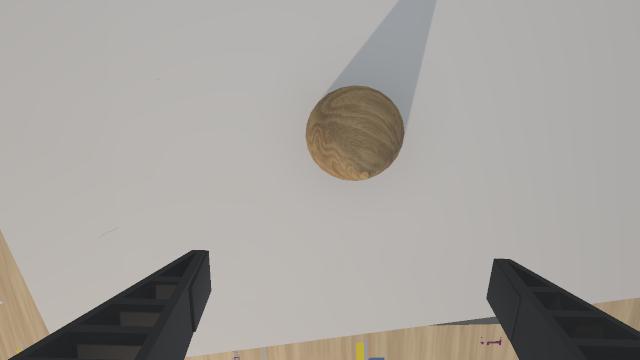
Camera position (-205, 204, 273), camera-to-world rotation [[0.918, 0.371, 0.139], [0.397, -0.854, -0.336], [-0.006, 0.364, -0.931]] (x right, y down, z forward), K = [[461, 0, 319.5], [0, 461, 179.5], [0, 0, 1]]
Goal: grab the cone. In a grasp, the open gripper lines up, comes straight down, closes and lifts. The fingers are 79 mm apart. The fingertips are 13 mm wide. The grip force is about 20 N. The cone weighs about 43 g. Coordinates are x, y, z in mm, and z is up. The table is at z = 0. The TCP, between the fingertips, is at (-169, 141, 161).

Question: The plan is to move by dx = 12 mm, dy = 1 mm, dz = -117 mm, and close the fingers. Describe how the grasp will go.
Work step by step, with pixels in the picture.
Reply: Open fingertips: (283, 154) and (434, 159)
Their height above the table: 45 mm
Way in: clear.
The fingers overlap it by 26 mm from their tips.
Width at the pads: 23 mm
Once gripped, the pads press on it about 20° from head-on.
Weight: about 43 g
Center of mass: (356, 143), 1 mm horizontally from the middle of where it's gripped
The pads can hold that.
Answer: It's held firmly, and lifts cleanly.

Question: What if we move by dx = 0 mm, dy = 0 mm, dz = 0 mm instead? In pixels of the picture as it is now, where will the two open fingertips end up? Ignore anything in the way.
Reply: (211, 271) and (490, 279)

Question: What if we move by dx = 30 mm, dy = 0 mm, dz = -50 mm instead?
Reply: (311, 227) and (512, 233)

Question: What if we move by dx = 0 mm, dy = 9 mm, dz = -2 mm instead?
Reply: (221, 242) and (503, 250)
